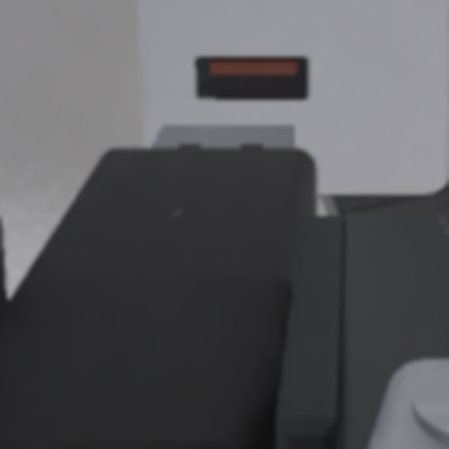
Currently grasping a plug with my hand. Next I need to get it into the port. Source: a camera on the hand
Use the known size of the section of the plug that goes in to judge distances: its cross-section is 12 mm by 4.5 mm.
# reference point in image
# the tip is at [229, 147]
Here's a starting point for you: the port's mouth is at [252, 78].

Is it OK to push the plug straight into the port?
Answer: Yes. It's lined up and straight, so slide it straight in.

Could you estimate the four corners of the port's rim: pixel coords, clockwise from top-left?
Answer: [194, 55], [309, 56], [309, 100], [195, 100]

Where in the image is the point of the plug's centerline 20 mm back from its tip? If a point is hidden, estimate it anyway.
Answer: [193, 254]

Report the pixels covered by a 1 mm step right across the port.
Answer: 9.1

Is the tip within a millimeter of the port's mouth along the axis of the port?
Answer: No

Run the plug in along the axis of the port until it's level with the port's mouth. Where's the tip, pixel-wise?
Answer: [252, 78]
